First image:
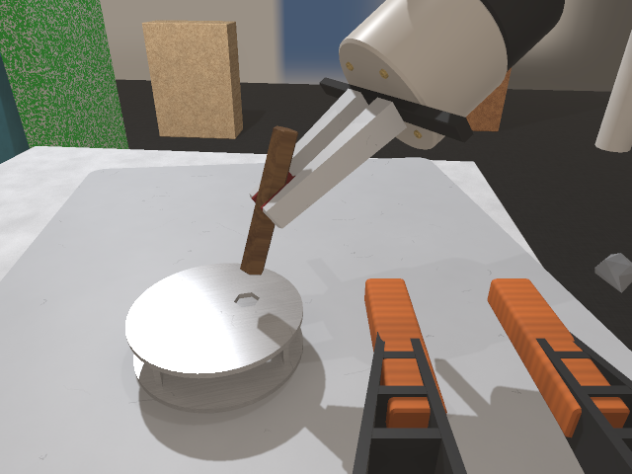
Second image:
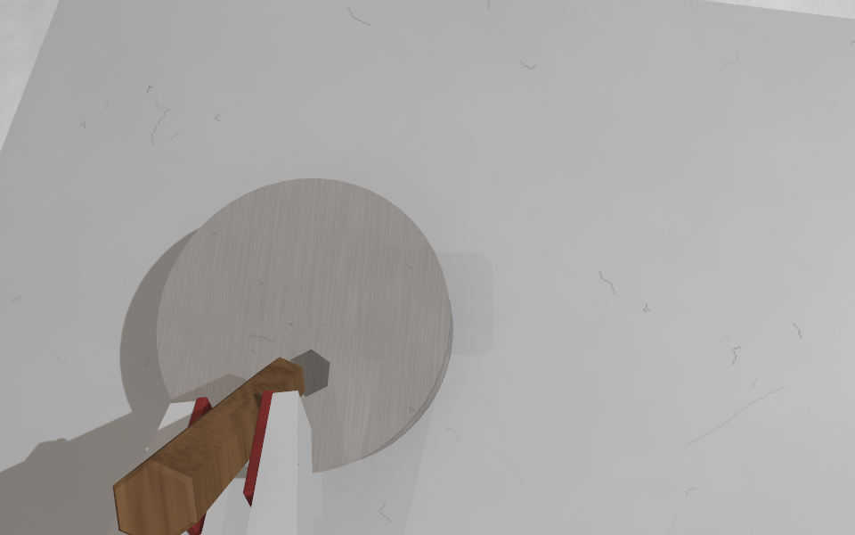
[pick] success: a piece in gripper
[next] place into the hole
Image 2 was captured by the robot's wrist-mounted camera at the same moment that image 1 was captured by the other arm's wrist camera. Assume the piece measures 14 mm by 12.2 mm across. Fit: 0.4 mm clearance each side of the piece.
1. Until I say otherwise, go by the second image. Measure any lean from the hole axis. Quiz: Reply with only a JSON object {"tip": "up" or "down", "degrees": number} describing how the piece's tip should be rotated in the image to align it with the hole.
{"tip": "down", "degrees": 16}

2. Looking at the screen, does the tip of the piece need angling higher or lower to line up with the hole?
Lower

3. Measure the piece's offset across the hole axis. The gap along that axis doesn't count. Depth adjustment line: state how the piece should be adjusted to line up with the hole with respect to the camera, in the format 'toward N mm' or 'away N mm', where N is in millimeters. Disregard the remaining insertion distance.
toward 0.8 mm

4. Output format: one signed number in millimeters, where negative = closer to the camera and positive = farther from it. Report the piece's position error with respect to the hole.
0.8

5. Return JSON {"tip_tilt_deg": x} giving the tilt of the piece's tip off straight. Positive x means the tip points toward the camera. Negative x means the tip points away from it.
{"tip_tilt_deg": -8}

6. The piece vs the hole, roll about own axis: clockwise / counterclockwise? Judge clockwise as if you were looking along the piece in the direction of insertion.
Counterclockwise

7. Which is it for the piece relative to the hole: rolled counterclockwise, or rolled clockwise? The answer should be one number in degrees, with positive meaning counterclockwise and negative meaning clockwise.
9
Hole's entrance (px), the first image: (246, 299)
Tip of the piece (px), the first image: (251, 270)
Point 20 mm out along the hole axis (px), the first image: (244, 270)
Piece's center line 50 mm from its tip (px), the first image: (272, 185)
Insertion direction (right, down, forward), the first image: [-0.01, 0.87, 0.49]
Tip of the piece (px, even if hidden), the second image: (282, 380)
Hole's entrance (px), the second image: (308, 372)
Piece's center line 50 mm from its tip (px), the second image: (221, 440)
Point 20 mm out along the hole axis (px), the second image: (289, 367)
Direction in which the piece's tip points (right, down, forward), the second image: [0.00, -0.06, 1.00]
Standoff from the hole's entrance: 20.5 mm
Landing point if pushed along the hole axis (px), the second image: (302, 384)
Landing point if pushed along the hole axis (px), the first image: (253, 300)

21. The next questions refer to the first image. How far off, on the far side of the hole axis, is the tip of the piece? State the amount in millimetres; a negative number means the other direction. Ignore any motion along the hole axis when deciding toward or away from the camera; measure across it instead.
-1.0

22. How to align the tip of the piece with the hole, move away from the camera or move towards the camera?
Away
